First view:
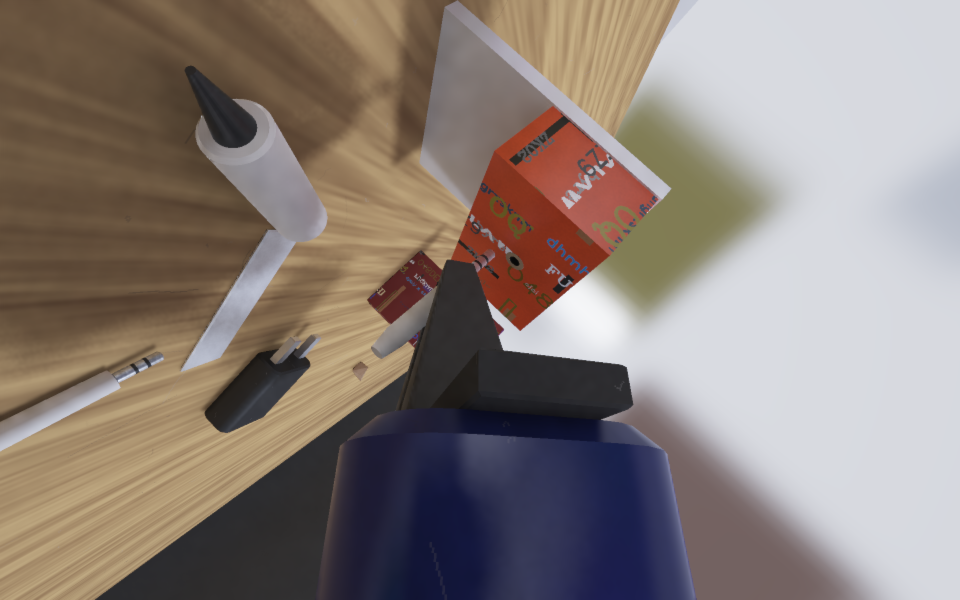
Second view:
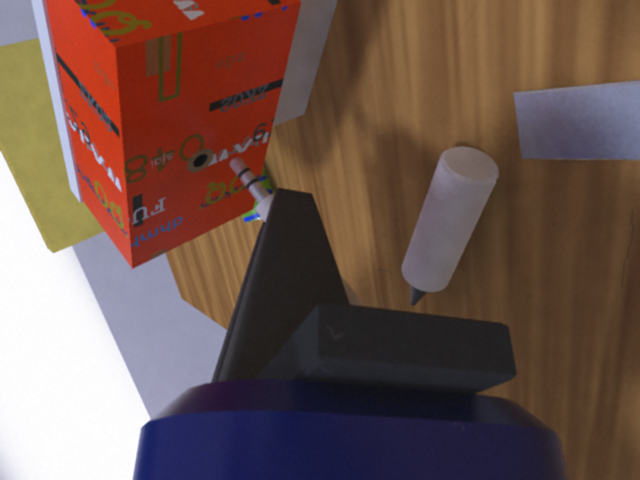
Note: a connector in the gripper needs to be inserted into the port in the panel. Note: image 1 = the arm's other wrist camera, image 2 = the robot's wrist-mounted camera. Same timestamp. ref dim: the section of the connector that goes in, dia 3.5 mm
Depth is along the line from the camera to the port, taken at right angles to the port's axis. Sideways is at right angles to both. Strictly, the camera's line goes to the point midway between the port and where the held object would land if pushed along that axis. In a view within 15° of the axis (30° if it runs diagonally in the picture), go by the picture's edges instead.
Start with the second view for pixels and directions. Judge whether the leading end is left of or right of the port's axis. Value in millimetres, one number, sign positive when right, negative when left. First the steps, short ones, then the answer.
Leading end at [234, 160], port at [200, 160]
Gap along the axis ≈ 3.6 mm
Pushed straight in, it lands at [225, 150]
Its miss has a component of 25.6 px right
Scale that way ≈ 4.01 px/mm
Offset = 25.6 / 4.01 = 6.4 mm
Answer: 6.4
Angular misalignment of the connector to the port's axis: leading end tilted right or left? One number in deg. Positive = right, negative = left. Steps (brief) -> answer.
Leading end at [234, 160]
10 mm back along its center line: [257, 189]
If it were straight, that would be at [258, 186]
The difference has a component of 2.4 px left
At about 4.06 px/mm, that's 2.4 / 4.06 = 0.6 mm
Its back end leans asin(0.6 / 10) = 3° that way, so its leading end points right
Answer: 3
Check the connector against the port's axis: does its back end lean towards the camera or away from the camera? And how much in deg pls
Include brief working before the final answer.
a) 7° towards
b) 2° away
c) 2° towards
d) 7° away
If it were straight, the connector would be seen about 59° from end-on
It's seen about 66° from end-on
Its back end leans 66 - 59 = 7° away from the camera, so its leading end points towards the camera
Answer: d
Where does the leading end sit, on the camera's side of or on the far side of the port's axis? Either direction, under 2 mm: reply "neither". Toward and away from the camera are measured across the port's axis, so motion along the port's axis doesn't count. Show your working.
The second view: leading end at [234, 160], port at [200, 160]
The first view: leading end at [492, 252], port at [514, 261]
Let g be the gap along the axis, d the offset away from the second view's camera, and s the offset to the right in the second view
s ≈ 6.4 mm
In the second view it looks 5.1 mm out along the axis: 0.84 g + 0.54 d - 0.02 s = 5.1
In the first view it looks 3.4 mm out along the axis: 0.85 g - 0.43 d + 0.31 s = 3.4
Solving: g = 3.7 mm, d = 4.0 mm
Answer: far side
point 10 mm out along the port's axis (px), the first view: [496, 279]
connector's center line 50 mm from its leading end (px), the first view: [382, 347]
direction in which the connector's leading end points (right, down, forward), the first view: [0.62, -0.58, 0.53]
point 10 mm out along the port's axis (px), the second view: [224, 188]
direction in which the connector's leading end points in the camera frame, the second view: [-0.61, -0.77, 0.20]
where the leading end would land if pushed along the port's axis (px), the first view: [498, 246]
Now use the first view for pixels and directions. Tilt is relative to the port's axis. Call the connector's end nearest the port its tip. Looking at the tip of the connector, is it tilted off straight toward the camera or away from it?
Away
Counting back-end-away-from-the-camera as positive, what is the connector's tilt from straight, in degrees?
-7 degrees
